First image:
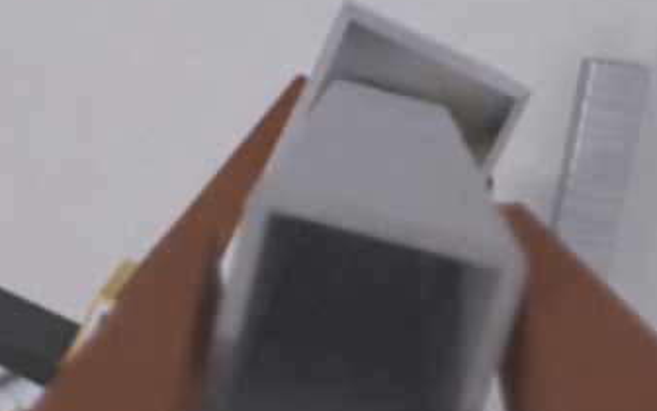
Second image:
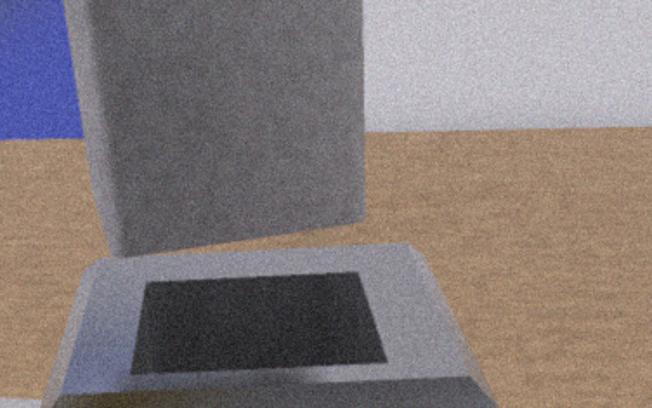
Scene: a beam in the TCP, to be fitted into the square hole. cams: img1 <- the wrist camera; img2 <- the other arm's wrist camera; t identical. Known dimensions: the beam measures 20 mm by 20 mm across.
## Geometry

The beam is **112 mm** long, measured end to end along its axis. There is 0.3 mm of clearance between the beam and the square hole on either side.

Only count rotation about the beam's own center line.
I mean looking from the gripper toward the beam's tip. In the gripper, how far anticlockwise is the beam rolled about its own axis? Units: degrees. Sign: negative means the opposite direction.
-18
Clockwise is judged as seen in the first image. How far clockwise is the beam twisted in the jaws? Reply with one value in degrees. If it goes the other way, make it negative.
18
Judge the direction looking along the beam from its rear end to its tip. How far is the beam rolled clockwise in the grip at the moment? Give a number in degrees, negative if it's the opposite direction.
18
